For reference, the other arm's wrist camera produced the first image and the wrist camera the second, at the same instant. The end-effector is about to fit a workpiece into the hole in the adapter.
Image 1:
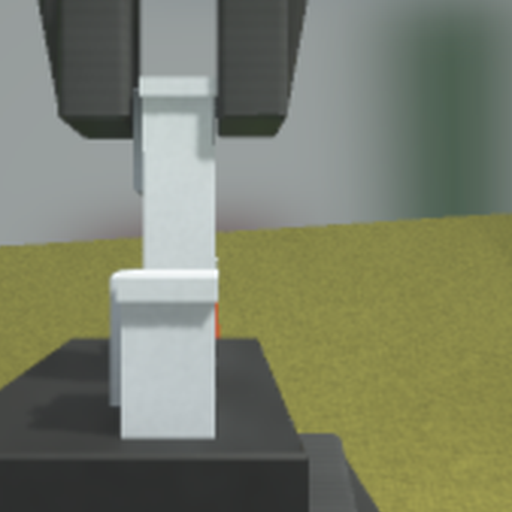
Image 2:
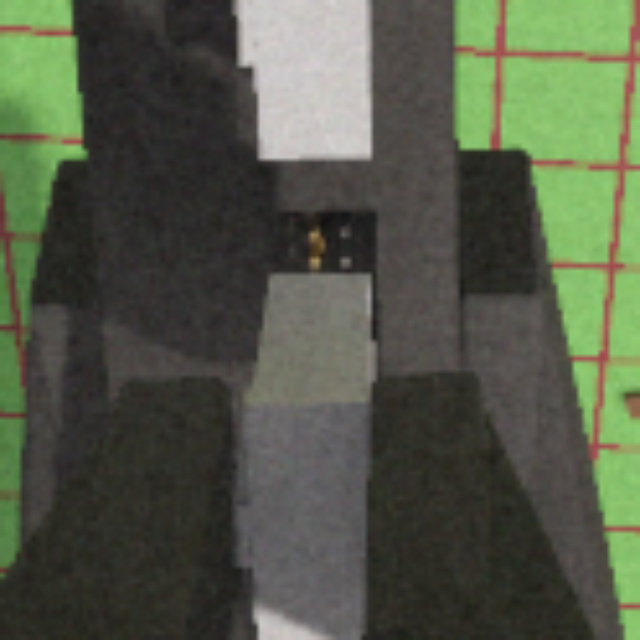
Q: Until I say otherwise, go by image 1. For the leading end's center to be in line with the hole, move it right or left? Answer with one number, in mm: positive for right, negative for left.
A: 0.1
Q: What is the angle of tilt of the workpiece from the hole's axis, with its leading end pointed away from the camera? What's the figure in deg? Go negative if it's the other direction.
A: -1
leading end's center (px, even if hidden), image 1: [181, 278]
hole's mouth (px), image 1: [182, 376]
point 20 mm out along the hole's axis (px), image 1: [182, 201]
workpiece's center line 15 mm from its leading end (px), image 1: [181, 146]
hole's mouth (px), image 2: [331, 311]
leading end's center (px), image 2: [325, 378]
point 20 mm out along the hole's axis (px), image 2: [322, 438]
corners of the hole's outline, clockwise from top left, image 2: [279, 211], [375, 209], [381, 407], [289, 409]
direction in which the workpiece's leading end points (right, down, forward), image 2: [-0.01, -0.35, 0.94]
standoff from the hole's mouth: 11.2 mm
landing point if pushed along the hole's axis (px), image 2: [330, 311]
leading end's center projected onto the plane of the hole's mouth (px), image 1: [181, 375]
